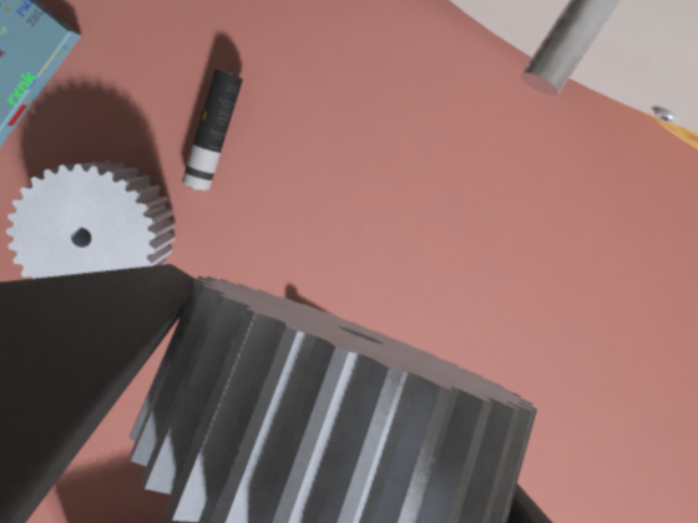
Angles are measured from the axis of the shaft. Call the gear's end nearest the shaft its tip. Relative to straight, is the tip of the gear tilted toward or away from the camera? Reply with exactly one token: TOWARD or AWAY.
AWAY
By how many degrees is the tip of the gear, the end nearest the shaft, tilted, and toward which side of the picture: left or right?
14° to the left
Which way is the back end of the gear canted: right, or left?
It's canted right.
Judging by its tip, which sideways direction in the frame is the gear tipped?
Left
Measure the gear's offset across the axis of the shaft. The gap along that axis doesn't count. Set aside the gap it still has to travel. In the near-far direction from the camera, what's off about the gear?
It's too near the camera.
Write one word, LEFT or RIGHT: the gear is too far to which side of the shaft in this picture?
LEFT
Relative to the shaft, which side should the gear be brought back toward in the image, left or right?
Right
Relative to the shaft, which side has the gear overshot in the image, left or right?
Left
